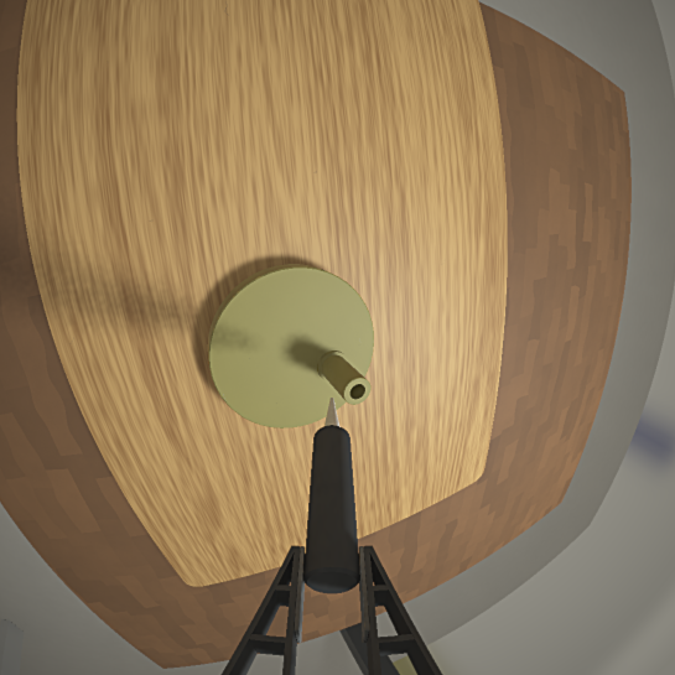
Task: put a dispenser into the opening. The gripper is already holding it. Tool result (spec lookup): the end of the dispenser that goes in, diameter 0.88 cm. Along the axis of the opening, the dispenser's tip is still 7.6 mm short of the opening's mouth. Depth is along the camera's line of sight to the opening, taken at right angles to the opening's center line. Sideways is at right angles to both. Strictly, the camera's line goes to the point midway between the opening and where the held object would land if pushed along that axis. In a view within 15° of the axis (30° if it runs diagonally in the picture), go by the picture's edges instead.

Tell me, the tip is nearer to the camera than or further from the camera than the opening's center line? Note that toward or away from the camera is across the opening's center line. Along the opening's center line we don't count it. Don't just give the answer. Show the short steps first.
Tip at [331, 398], opening at [357, 391]
Gap along the axis ≈ 7.6 mm
Pushed straight in, it lands at [326, 392]
Its miss has a component of 20.4 px nearer to the camera
Scale that way ≈ 1.48 px/mm
Offset = 20.4 / 1.48 = 13.8 mm
=> nearer
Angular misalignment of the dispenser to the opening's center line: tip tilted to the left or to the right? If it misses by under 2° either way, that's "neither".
right
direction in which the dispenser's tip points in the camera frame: [0.00, -0.31, 0.95]
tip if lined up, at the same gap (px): [363, 398]
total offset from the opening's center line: 18.6 mm
